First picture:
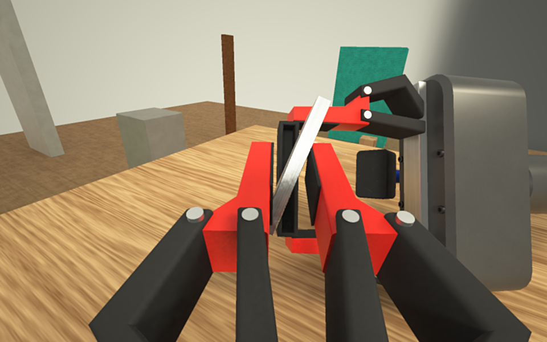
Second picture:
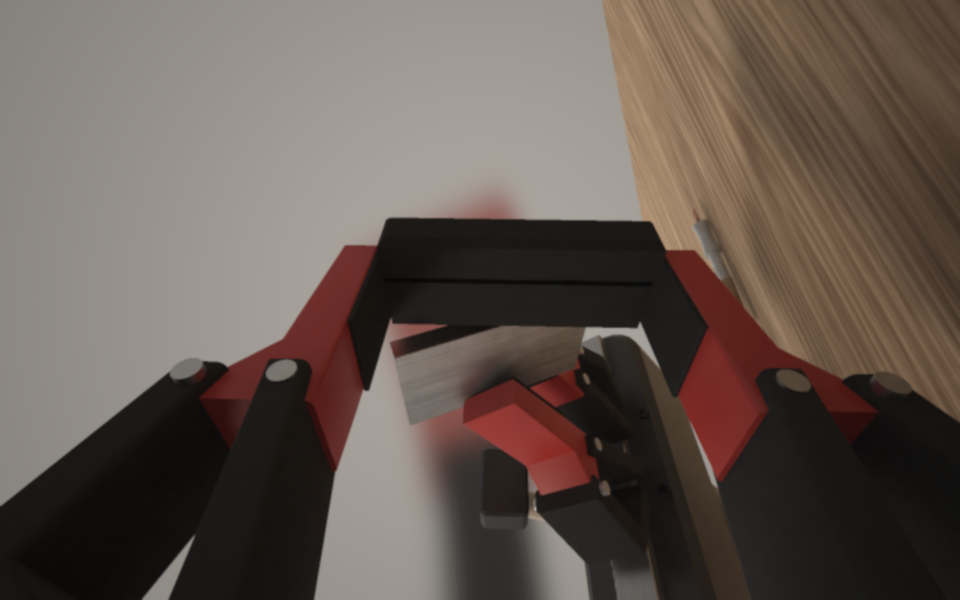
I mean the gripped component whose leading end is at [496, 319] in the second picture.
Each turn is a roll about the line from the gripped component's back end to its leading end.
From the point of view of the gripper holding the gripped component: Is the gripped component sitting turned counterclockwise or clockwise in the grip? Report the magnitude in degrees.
23° clockwise
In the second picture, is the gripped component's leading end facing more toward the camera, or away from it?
Toward
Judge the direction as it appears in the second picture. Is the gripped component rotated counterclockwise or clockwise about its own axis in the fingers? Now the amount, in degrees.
23° counterclockwise
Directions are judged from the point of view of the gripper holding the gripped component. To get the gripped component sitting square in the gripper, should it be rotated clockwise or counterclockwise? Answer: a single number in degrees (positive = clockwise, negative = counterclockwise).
-23
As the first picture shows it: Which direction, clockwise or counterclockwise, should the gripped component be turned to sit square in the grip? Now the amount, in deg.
23° counterclockwise
